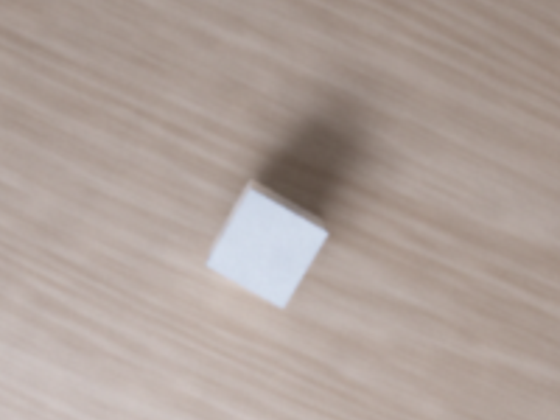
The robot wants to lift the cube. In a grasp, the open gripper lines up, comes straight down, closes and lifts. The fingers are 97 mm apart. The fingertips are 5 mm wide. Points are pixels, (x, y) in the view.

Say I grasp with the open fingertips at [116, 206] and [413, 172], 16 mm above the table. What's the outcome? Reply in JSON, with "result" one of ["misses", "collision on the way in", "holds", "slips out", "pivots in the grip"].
{"result": "slips out"}
